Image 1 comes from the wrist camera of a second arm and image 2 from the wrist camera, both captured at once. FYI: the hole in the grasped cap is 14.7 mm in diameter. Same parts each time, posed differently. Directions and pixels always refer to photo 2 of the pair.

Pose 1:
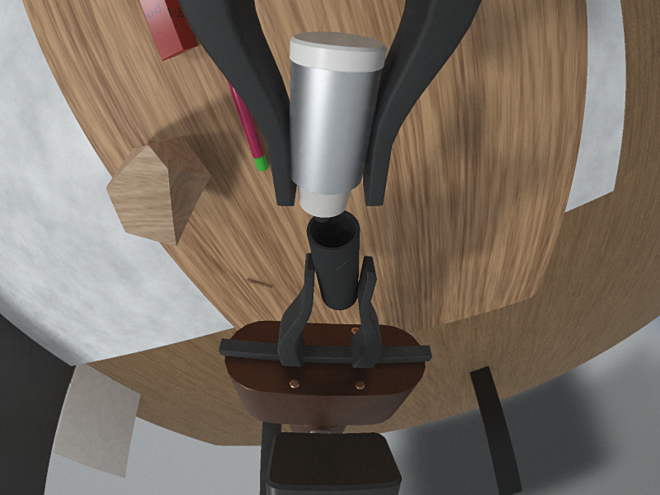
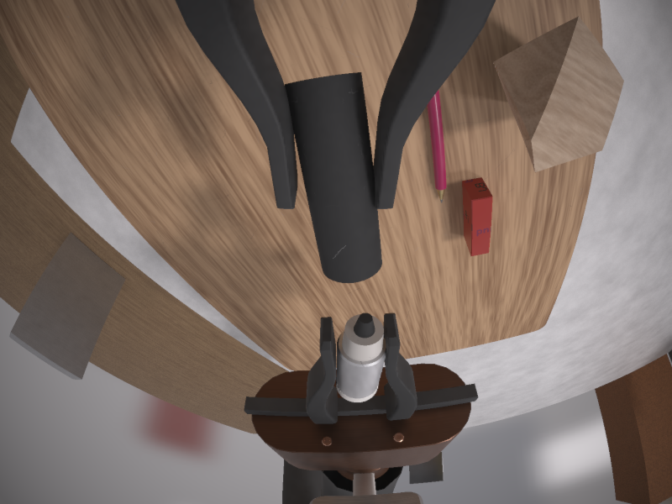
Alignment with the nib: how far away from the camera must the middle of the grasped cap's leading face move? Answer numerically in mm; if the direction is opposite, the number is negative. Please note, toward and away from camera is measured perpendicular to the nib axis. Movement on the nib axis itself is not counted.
-8.2

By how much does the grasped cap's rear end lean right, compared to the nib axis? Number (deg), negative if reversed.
-9
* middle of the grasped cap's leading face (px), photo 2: (352, 264)
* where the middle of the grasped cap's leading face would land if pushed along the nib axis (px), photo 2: (350, 296)

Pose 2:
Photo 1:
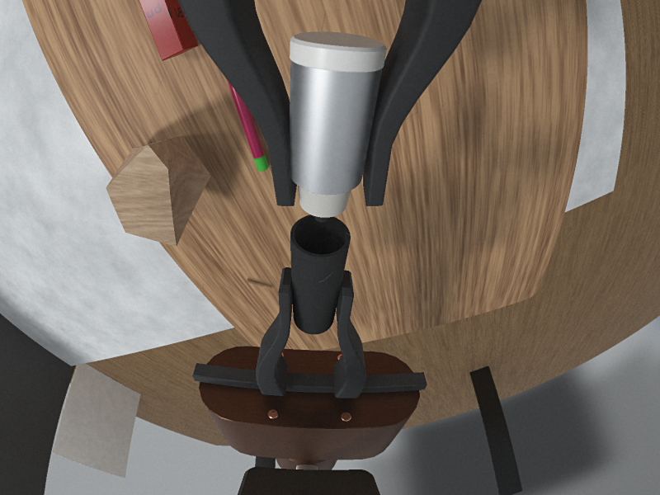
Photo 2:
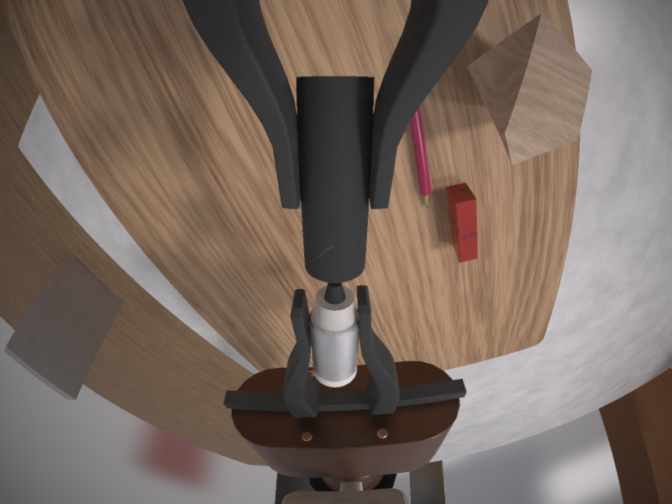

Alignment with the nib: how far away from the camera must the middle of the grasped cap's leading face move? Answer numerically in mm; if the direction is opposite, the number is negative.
0.0

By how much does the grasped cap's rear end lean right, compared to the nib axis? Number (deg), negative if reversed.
0
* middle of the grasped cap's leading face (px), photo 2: (334, 264)
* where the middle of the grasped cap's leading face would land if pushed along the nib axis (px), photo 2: (334, 282)

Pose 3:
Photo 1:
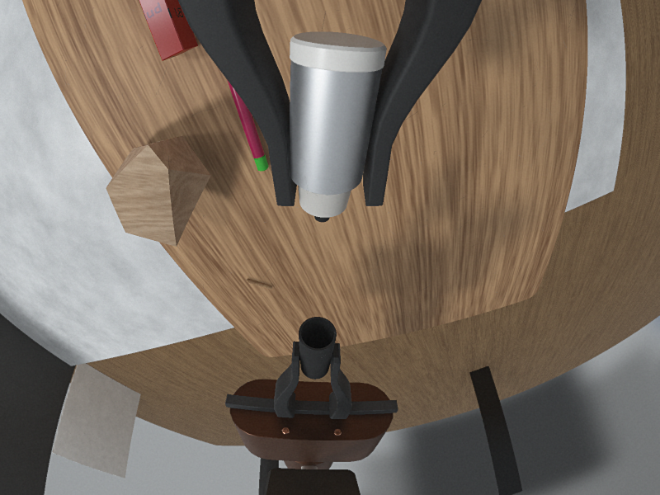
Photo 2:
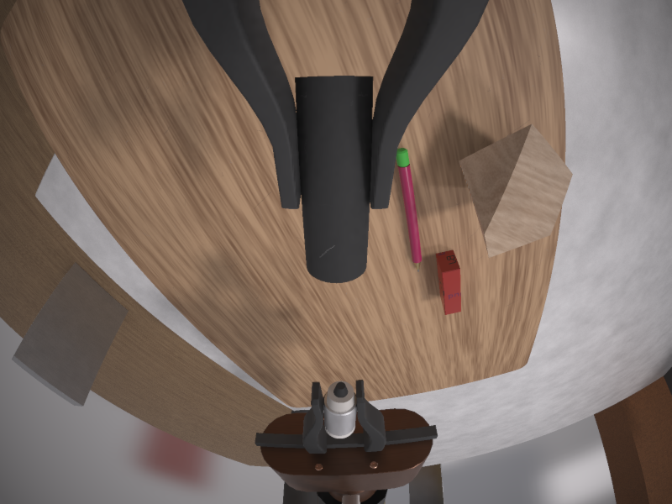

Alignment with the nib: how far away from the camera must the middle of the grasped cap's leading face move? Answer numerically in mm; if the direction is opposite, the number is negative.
2.7

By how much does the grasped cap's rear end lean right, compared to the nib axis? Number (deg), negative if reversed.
-1
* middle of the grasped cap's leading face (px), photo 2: (336, 265)
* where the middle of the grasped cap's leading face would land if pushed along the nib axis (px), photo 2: (335, 390)
